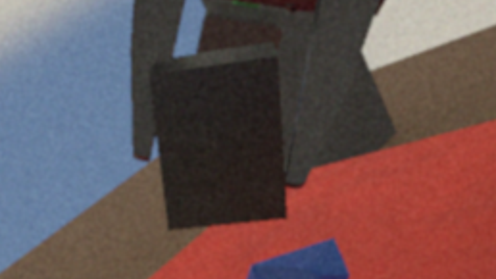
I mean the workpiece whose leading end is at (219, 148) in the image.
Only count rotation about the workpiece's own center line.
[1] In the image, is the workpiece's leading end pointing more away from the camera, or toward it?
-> toward

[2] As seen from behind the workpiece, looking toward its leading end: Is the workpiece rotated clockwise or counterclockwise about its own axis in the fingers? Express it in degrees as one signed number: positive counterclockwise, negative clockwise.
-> -17
